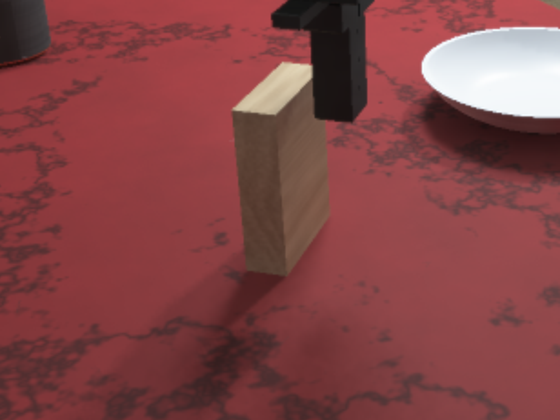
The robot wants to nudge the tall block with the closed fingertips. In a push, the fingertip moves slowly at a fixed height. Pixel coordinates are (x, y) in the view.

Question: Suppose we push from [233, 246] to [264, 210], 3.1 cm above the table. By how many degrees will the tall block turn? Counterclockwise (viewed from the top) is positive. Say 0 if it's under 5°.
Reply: 0
